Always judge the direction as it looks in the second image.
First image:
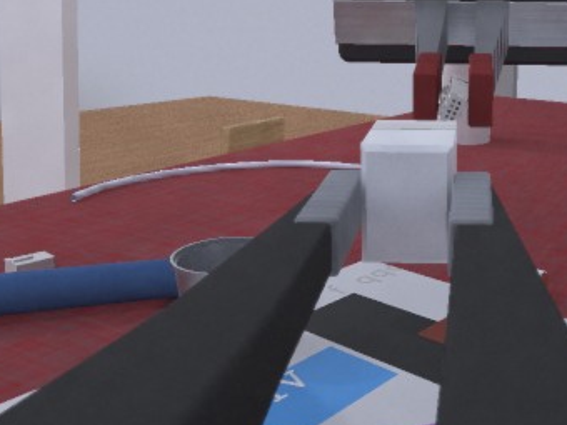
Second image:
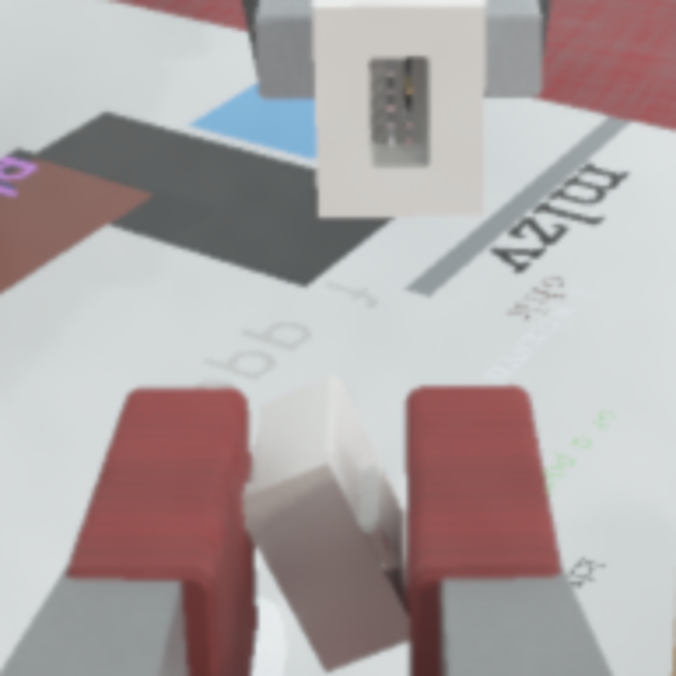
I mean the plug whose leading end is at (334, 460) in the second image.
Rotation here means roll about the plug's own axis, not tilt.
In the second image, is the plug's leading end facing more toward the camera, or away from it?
Away

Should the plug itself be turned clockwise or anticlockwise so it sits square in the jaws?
Clockwise

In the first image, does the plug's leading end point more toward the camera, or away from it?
Toward
